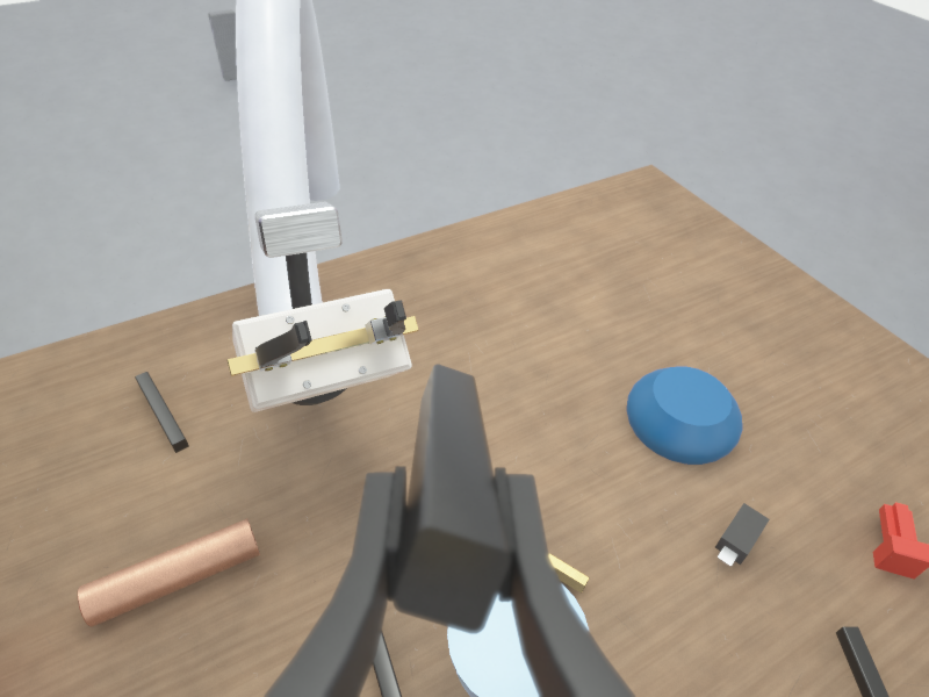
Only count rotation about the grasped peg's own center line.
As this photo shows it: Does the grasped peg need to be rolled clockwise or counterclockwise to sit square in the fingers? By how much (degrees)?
18 degrees counterclockwise
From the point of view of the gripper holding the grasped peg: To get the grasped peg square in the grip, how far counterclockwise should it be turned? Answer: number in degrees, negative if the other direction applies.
18
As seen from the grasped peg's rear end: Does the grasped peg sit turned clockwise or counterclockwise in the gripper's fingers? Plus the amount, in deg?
18 degrees clockwise
